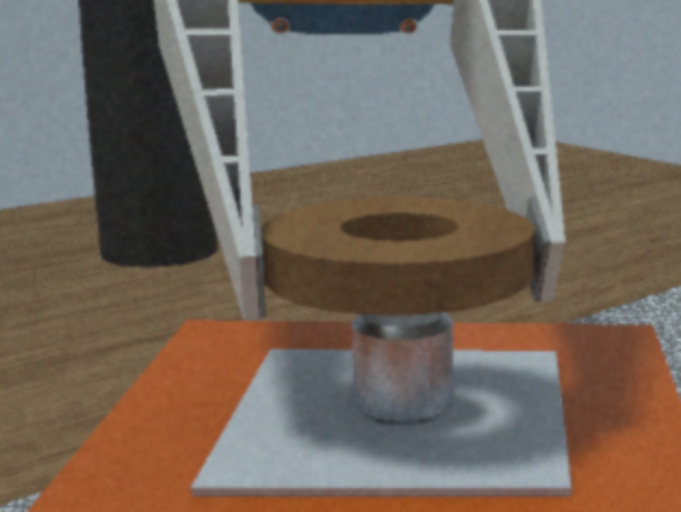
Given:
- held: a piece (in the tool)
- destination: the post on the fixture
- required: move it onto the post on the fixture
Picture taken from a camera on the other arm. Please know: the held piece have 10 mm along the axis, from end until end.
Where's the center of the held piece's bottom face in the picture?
[400, 274]
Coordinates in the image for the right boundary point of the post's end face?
[443, 312]
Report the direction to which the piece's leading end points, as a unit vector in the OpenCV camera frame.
[-0.03, 0.95, 0.31]
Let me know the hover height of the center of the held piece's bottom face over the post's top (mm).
8.0
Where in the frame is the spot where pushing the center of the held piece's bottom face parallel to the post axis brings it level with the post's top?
[401, 311]
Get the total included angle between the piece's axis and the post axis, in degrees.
0.1
